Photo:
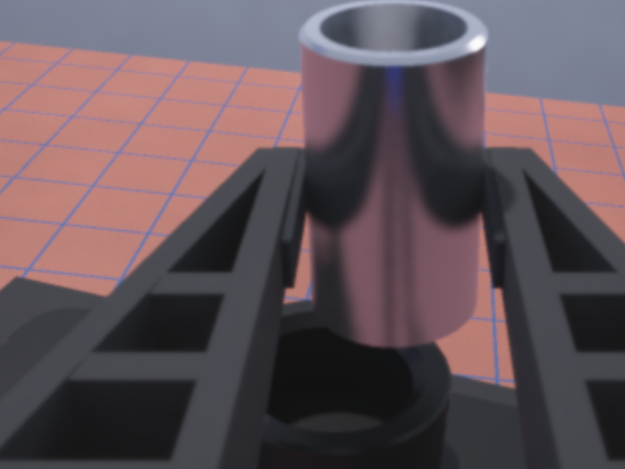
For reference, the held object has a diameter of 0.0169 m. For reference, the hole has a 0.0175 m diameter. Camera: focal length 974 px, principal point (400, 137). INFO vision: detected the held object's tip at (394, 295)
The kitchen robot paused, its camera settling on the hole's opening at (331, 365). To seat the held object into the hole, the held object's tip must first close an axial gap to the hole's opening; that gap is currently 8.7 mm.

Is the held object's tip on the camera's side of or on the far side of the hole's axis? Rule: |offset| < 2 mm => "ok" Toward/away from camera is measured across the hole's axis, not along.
ok
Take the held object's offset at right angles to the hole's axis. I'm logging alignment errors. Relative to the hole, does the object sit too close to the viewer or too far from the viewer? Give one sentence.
It sits too far from the viewer.
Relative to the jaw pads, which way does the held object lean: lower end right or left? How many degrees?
0.0°
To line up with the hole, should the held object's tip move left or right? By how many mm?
left, 5.9 mm
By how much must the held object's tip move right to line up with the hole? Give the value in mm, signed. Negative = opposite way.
-5.9
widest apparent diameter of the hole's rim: 168 px
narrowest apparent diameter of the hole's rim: 104 px
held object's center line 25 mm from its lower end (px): (393, 66)
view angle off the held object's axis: 55.3°
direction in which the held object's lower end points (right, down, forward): [0.00, 0.90, 0.43]
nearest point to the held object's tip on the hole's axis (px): (336, 295)
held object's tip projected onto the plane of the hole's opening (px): (387, 364)
